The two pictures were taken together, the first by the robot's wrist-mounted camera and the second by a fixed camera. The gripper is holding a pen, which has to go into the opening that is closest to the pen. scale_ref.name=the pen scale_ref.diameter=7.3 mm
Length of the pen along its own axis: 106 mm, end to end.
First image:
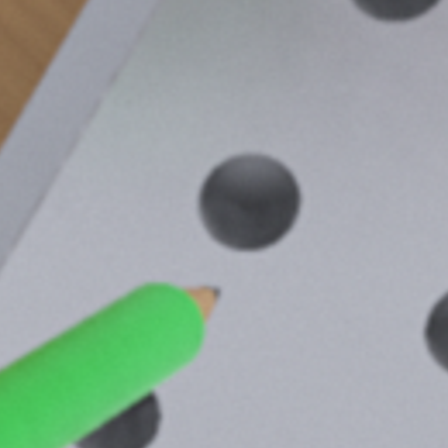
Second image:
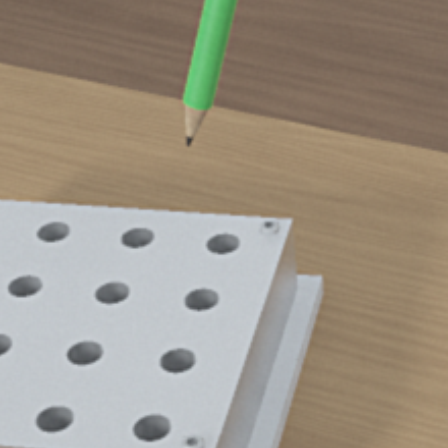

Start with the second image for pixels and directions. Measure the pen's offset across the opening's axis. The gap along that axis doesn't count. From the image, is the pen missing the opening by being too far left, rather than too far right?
No

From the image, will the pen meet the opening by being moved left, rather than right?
Yes

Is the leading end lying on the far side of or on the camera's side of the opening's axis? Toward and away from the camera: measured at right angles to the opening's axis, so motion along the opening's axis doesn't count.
Camera's side

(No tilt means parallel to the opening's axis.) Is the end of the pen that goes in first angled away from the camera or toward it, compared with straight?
toward

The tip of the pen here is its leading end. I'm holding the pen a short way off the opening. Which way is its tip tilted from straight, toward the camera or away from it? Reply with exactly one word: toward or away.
toward

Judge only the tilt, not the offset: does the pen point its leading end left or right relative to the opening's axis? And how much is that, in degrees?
Left, 18°

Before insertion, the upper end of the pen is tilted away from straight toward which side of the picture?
Right

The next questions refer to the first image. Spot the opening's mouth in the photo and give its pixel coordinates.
(249, 202)

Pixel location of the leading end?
(216, 291)

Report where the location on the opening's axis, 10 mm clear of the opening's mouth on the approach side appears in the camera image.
(245, 225)

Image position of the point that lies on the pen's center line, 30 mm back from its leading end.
(64, 388)

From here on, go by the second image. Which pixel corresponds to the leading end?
(187, 145)

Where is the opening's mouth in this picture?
(201, 299)

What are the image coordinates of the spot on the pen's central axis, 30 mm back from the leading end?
(213, 36)

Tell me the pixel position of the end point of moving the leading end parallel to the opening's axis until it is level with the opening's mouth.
(208, 306)

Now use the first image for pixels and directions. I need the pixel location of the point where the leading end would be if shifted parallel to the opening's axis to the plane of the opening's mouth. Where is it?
(240, 164)

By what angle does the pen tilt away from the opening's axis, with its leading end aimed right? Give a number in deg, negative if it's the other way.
+18

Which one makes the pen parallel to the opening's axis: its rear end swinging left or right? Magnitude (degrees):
Right, 18°

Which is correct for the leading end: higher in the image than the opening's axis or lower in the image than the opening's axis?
Higher

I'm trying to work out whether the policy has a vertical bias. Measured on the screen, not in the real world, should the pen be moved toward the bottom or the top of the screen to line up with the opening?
Bottom
